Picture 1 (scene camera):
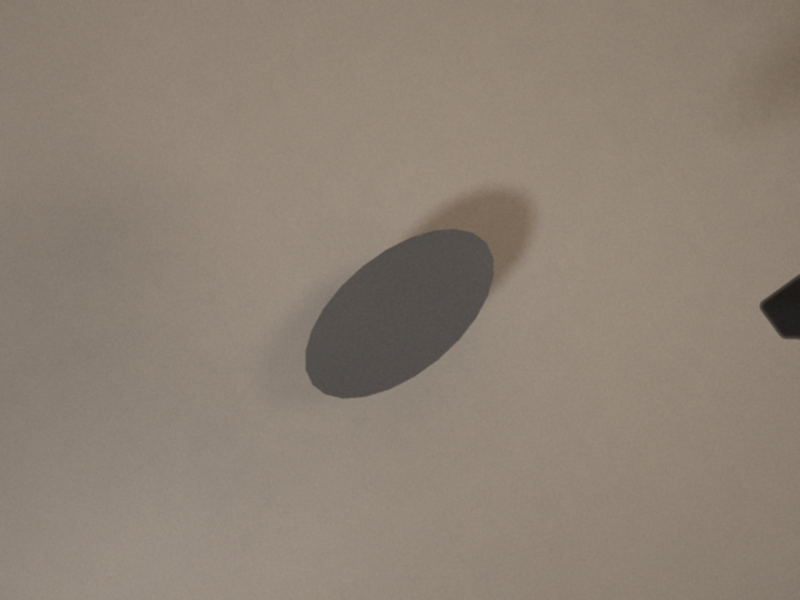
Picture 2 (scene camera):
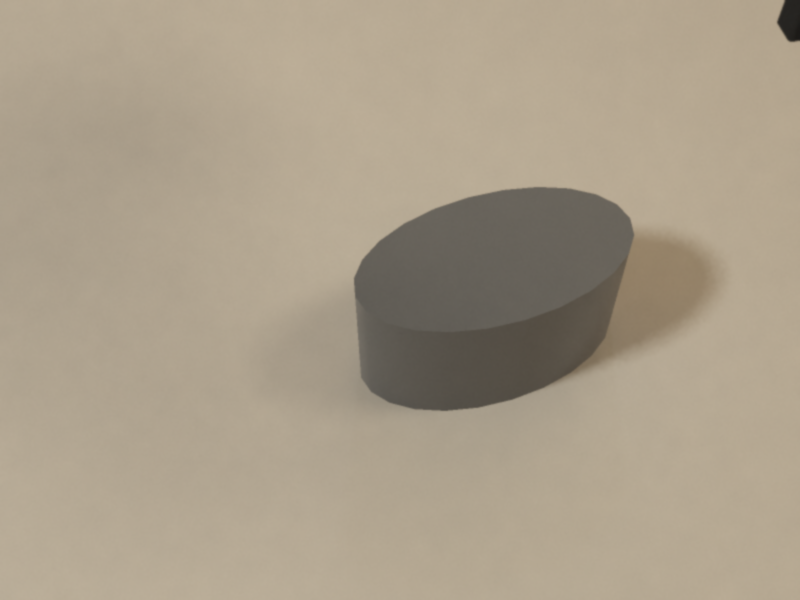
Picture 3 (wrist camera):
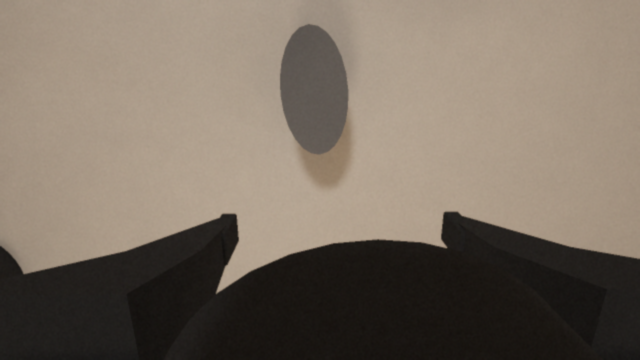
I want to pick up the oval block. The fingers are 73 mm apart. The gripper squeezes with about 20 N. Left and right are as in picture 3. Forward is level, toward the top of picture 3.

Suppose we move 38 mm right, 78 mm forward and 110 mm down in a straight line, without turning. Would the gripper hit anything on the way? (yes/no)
yes
